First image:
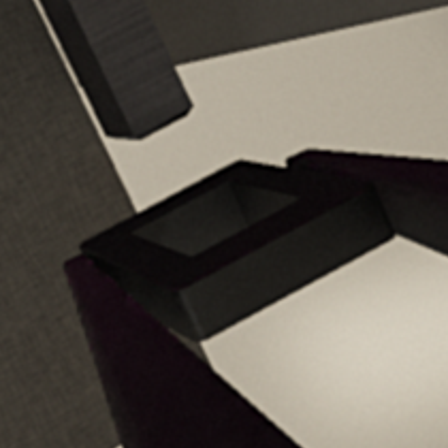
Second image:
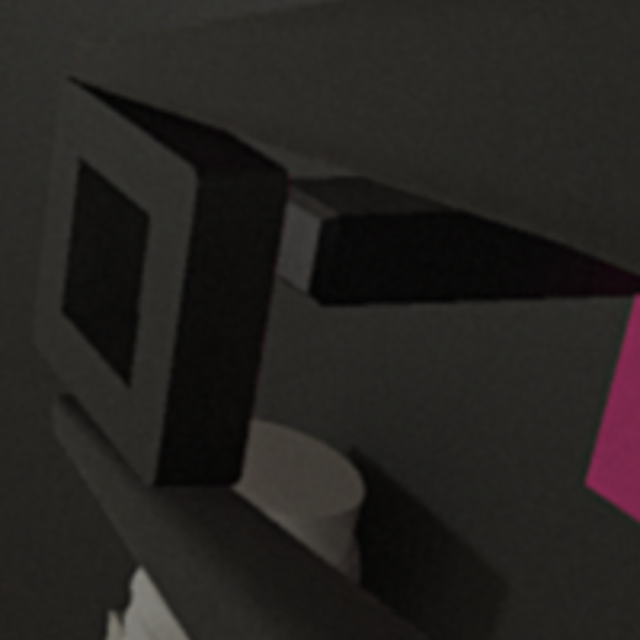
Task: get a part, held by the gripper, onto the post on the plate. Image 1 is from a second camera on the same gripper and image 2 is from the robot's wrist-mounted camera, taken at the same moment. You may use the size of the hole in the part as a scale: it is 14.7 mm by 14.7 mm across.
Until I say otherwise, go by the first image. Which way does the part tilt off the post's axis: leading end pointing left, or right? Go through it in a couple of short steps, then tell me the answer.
Leading end at (210, 216)
10 mm back along its center line: (241, 286)
If it were straight, that would be at (245, 287)
The difference has a component of 2.3 px left
At about 8.63 px/mm, that's 2.3 / 8.63 = 0.3 mm
Its tail end leans asin(0.3 / 10) = 2° that way, so its leading end points right
Answer: Right
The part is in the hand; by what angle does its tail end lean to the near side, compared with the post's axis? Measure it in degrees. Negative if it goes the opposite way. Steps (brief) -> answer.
Leading end at (210, 216)
10 mm back along its center line: (241, 286)
If it were straight, that would be at (245, 287)
The difference has a component of 2.2 px to the far side
At about 3.05 px/mm, that's 2.2 / 3.05 = 0.7 mm
Its tail end leans asin(0.7 / 10) = 4° that way, so its leading end points to the near side
Answer: -4
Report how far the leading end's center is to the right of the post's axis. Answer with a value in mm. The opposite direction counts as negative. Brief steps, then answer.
Leading end at (210, 216), post at (151, 128)
Gap along the axis ≈ 12.1 mm
Pushed straight on, it lands at (169, 129)
Its miss has a component of 15.6 px right
Scale that way ≈ 8.49 px/mm
Offset = 15.6 / 8.49 = 1.8 mm
Answer: 1.8
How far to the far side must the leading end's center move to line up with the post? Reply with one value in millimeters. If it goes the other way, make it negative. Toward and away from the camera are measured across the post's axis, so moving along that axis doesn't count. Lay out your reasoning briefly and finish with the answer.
The first image: leading end at (210, 216), post at (151, 128)
The second image: leading end at (187, 267), post at (289, 242)
Let g be the gap along the axis, d the offset away from the first image's camera, and s the offset to the right in the first image
s ≈ 1.8 mm
In the first image it looks 12.8 mm out along the axis: 0.98 g - 0.2 d = 12.8
In the second image it looks 7.5 mm out along the axis: 0.84 g + 0.54 d = 7.5
Solving: g = 12.1 mm, d = -4.9 mm
Answer: 4.9
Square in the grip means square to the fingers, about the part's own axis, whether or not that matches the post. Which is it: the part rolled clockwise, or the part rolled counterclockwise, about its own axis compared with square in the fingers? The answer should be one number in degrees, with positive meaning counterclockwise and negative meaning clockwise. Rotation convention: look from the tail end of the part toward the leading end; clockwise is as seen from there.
-8
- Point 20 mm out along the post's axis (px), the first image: (217, 266)
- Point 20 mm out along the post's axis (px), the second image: (64, 249)
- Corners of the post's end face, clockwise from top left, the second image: (273, 192), (320, 220), (306, 293), (261, 261)
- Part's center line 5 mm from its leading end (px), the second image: (126, 268)
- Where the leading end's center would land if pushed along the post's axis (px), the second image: (328, 262)
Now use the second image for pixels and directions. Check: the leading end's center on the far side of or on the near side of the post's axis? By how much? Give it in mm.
4.9 mm to the near side
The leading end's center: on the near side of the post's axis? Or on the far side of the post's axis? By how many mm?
4.9 mm to the near side
